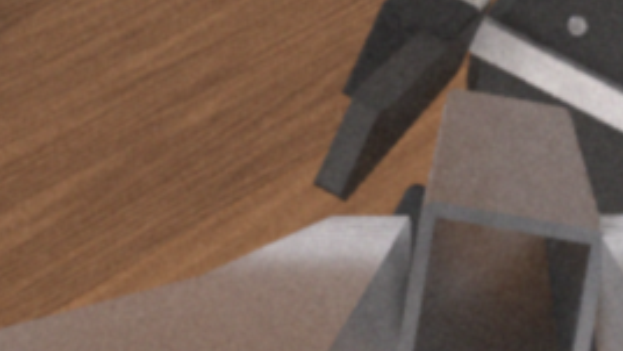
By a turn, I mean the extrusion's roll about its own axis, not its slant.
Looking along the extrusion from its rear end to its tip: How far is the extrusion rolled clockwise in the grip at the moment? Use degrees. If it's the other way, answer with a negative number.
10.1
